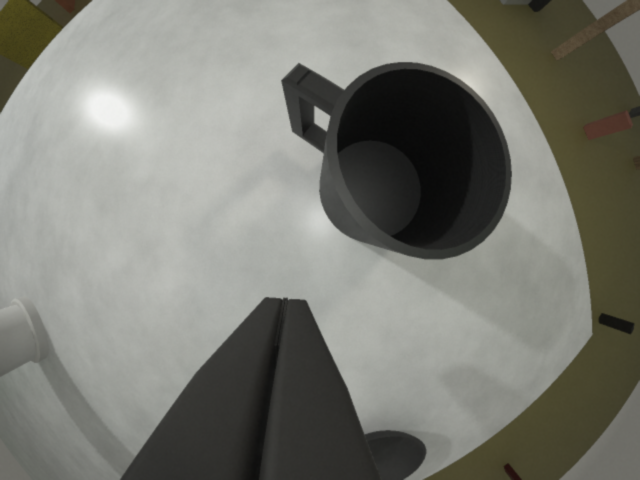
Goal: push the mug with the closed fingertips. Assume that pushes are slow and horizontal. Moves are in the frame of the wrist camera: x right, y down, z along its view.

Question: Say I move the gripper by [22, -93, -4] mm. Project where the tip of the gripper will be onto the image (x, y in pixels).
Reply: [335, 102]

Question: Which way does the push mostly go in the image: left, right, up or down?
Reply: up

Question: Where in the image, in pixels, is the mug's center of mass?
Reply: [381, 171]

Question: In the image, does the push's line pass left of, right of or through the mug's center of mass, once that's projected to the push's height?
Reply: Left of it

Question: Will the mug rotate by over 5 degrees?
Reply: Yes
